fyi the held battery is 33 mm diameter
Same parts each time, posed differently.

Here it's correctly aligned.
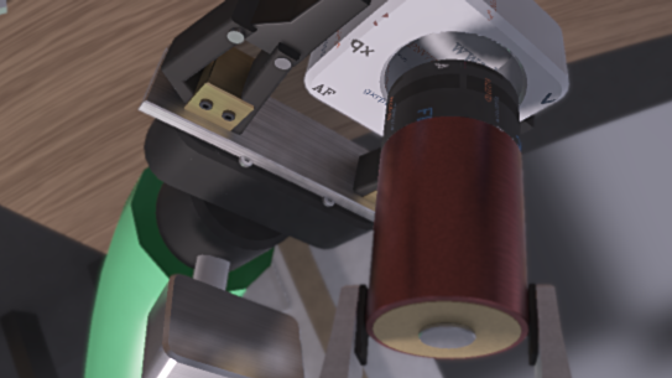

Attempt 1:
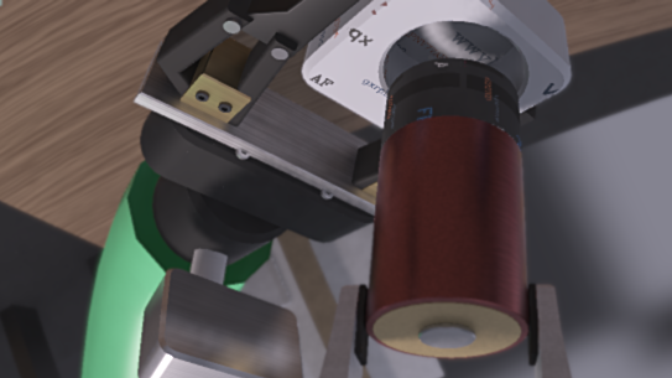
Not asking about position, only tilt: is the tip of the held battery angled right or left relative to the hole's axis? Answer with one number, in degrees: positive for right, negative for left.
0.0
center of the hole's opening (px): (453, 76)

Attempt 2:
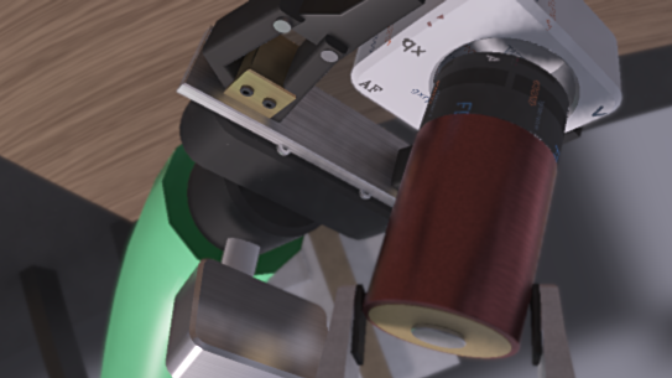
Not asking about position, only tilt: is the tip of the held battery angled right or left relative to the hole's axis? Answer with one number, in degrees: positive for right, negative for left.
8.7
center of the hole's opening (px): (504, 92)

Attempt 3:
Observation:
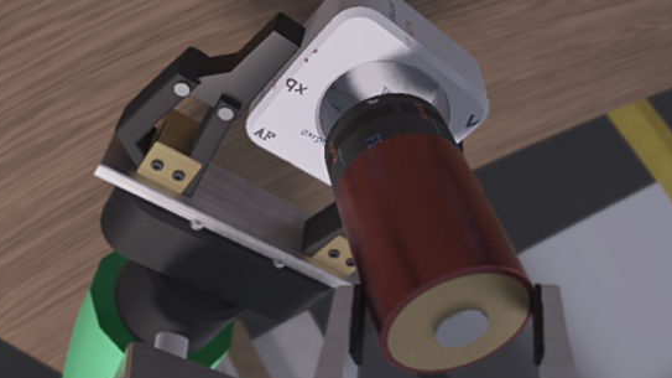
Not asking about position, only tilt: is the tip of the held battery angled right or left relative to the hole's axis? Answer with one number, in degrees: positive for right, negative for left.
-11.9
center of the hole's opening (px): (382, 118)
